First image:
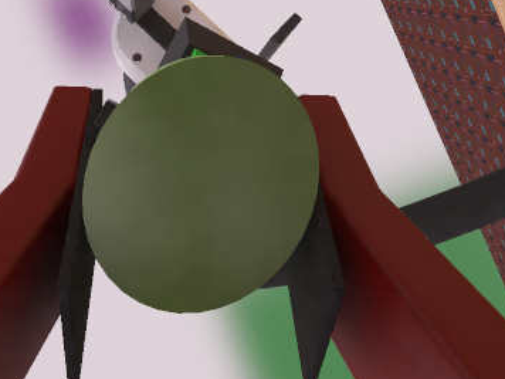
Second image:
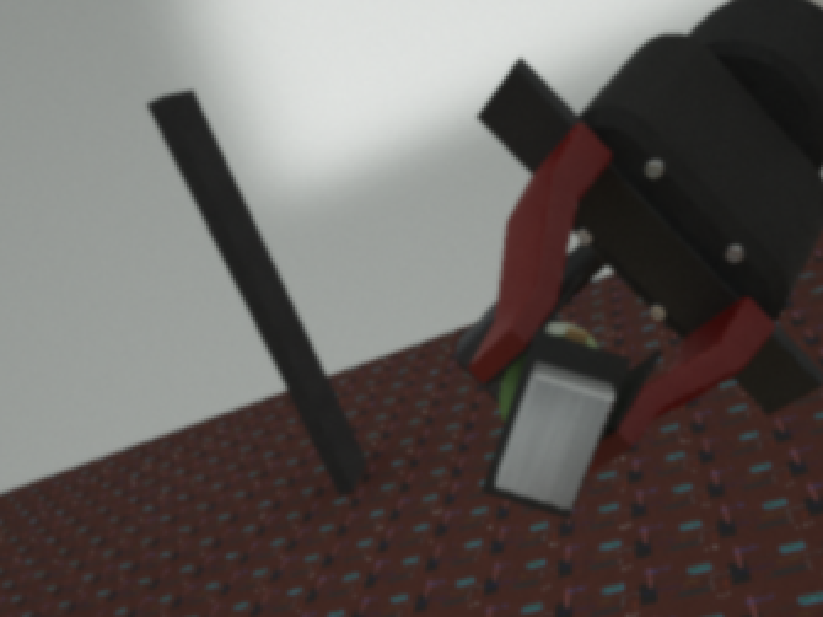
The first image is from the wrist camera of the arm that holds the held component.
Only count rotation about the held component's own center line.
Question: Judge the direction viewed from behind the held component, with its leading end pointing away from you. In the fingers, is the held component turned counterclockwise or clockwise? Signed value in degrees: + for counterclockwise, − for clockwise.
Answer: -26.0
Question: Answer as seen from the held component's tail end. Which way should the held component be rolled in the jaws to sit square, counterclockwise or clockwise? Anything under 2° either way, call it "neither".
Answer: Counterclockwise
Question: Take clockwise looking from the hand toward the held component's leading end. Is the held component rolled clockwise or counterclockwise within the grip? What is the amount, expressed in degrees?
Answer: 26.0° clockwise
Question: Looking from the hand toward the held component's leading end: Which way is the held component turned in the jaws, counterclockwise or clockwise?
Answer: Clockwise
